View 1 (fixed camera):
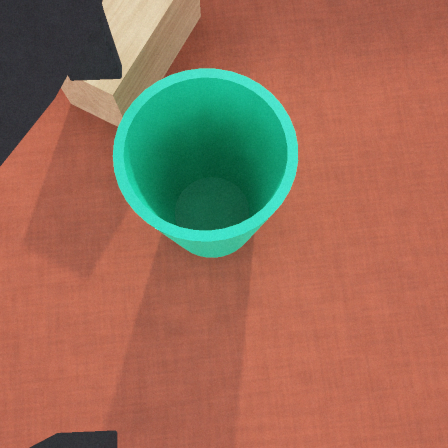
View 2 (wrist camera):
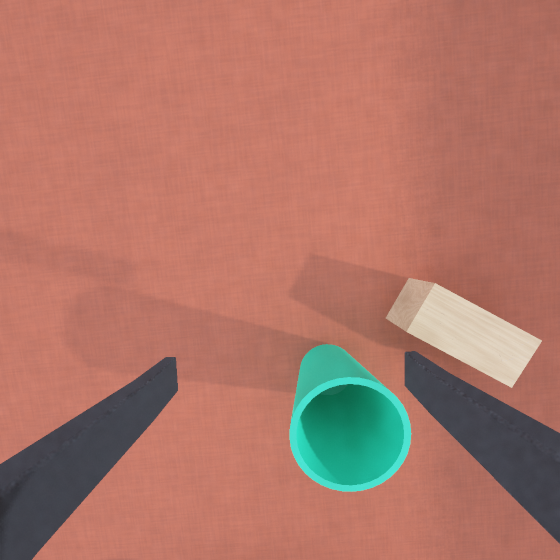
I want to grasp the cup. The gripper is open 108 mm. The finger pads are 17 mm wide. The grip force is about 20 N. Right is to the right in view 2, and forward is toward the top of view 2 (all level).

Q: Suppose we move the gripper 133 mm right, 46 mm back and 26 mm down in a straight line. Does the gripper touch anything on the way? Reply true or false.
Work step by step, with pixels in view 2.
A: Path of the gripper's tip: [289, 371] to [522, 431]
Height above the table: 82 mm to 56 mm
After 60 mm, a finger hits the cup at [292, 424].
Answer: true
